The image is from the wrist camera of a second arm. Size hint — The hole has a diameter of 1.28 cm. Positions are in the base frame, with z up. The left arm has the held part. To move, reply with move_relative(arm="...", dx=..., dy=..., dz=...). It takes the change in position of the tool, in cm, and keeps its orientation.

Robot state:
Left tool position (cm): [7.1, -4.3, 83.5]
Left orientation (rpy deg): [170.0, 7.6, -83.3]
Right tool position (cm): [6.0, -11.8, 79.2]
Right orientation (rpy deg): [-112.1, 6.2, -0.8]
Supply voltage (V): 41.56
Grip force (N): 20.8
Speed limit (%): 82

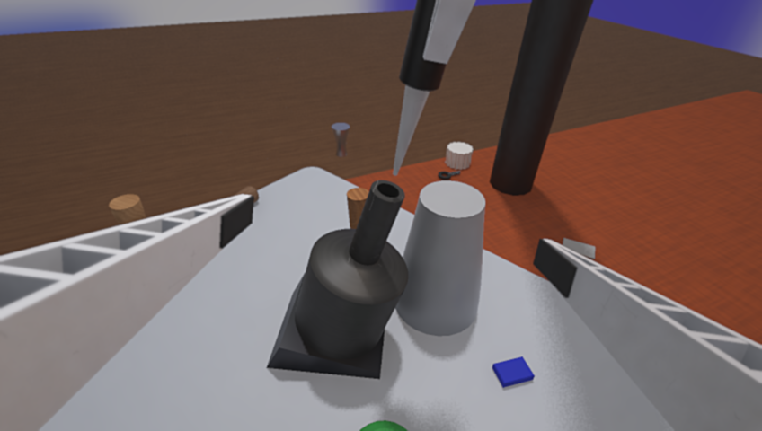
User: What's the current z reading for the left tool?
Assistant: 83.5 cm
